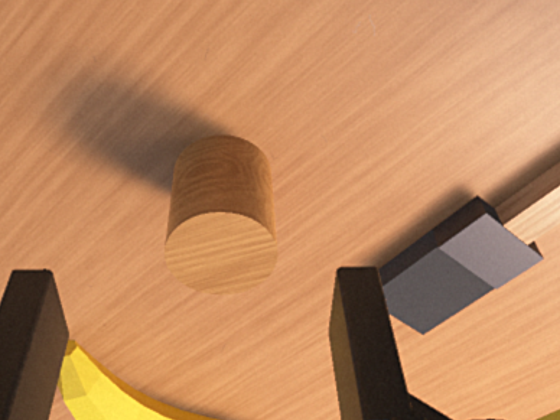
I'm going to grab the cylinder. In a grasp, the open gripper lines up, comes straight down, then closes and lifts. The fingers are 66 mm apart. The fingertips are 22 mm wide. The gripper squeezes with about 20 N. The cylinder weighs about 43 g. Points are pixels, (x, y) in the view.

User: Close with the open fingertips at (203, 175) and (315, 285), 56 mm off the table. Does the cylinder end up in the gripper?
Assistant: No.
